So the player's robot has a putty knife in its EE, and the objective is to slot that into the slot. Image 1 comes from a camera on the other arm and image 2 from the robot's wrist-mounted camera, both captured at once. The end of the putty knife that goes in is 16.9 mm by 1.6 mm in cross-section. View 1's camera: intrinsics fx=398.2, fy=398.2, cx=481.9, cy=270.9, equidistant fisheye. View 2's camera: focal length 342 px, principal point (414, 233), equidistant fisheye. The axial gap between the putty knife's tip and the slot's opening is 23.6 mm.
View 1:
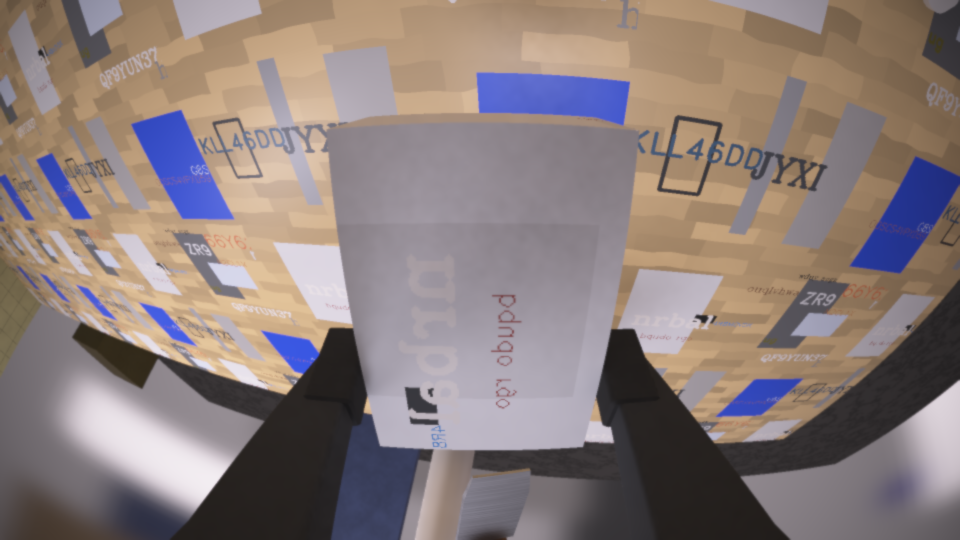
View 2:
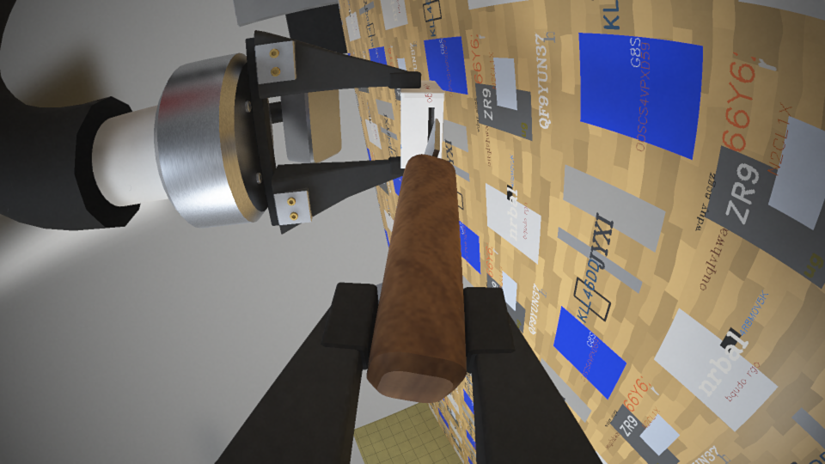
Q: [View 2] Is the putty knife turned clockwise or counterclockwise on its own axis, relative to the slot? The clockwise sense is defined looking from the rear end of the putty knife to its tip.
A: Clockwise
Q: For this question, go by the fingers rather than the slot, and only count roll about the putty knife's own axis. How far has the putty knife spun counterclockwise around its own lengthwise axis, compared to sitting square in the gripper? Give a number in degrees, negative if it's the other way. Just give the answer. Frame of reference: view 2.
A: -14
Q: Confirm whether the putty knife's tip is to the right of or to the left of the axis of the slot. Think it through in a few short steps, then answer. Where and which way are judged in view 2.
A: Tip at (431, 135), slot at (431, 127)
Gap along the axis ≈ 23.6 mm
Pushed straight in, it lands at (427, 121)
Its miss has a component of 3.8 px left
Scale that way ≈ 2.26 px/mm
Offset = 3.8 / 2.26 = 1.7 mm
Final answer: Left
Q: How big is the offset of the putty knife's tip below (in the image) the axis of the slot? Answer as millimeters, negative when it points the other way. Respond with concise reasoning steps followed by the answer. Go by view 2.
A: Tip at (431, 135), slot at (431, 127)
Gap along the axis ≈ 23.6 mm
Pushed straight in, it lands at (427, 121)
Its miss has a component of 5.6 px toward the top of the picture
Scale that way ≈ 2.17 px/mm
Offset = 5.6 / 2.17 = 2.6 mm
Final answer: -2.6
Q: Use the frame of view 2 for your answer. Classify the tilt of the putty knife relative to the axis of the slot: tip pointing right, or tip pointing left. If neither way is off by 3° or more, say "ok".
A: Right
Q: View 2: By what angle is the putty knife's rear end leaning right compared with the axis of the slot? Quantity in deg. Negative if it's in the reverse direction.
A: -5
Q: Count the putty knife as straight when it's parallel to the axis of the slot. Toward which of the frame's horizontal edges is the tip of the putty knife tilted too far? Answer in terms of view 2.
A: Toward the top edge
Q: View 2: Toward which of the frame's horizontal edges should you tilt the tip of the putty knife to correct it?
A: Toward the bottom edge
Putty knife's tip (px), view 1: (501, 473)
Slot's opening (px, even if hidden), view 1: (492, 399)
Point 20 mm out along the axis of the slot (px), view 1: (491, 459)
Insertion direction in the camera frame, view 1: [0.00, -0.90, -0.44]
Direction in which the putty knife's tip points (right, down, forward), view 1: [0.13, -0.93, -0.35]
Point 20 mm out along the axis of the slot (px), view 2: (434, 139)
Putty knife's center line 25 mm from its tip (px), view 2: (429, 164)
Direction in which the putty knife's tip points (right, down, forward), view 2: [0.06, -0.62, 0.78]
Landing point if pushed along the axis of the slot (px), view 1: (506, 405)
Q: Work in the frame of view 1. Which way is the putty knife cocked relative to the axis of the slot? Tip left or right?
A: Right
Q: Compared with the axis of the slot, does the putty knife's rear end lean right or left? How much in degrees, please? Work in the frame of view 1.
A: Left, 7°
